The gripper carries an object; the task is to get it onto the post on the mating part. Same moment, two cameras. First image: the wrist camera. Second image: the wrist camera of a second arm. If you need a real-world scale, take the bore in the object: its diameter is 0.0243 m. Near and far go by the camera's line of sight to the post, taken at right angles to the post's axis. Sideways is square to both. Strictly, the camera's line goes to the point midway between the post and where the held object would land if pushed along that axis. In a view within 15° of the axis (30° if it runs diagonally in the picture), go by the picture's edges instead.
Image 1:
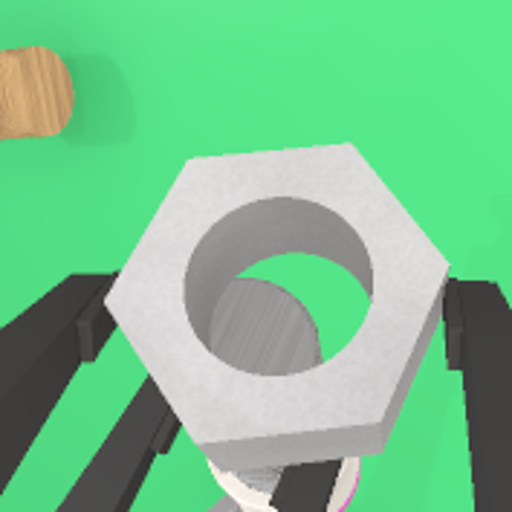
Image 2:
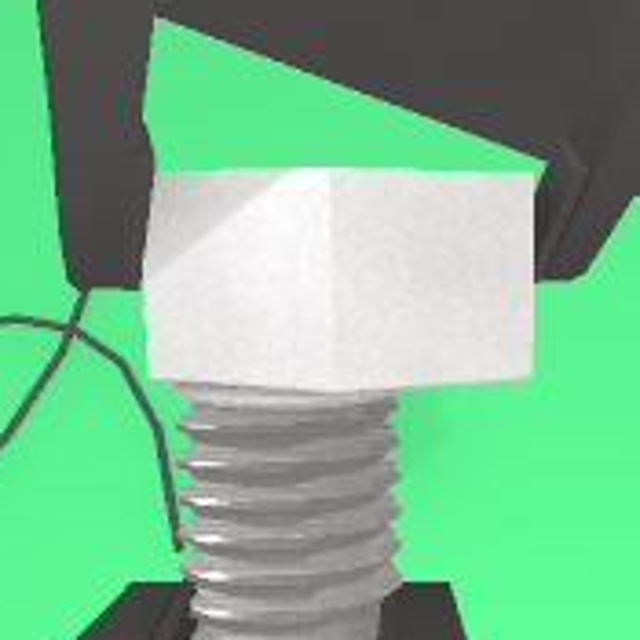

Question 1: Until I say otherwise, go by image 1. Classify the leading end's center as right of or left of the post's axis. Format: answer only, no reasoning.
right
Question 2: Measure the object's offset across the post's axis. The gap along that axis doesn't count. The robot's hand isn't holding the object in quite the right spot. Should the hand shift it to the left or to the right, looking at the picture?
It should shift it to the left.
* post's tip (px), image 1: (238, 350)
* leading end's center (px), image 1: (293, 330)
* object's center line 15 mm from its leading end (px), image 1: (283, 296)
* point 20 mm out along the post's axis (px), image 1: (216, 307)
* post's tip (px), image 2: (287, 375)
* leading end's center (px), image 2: (348, 367)
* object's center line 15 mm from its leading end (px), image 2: (345, 228)
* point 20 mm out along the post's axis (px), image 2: (282, 180)
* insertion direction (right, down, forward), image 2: [0.00, 0.98, 0.18]
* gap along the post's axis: 0.2 mm
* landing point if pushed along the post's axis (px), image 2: (348, 369)
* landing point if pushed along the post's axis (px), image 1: (293, 330)
